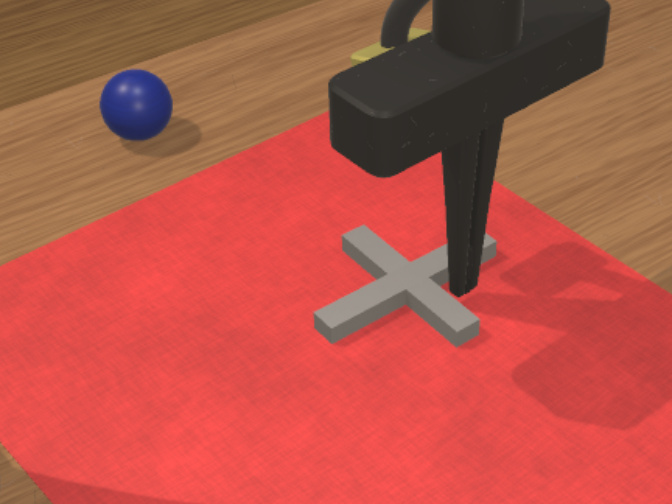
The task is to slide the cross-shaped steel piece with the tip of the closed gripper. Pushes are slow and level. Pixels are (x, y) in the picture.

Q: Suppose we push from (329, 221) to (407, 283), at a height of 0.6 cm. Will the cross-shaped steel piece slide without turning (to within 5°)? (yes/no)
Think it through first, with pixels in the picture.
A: In the picture, it goes mostly right.
The center of mass is at (408, 283).
The push's line passes through the center of mass.
Pushing right, through the center of mass, slides it with almost no turn.
Answer: yes
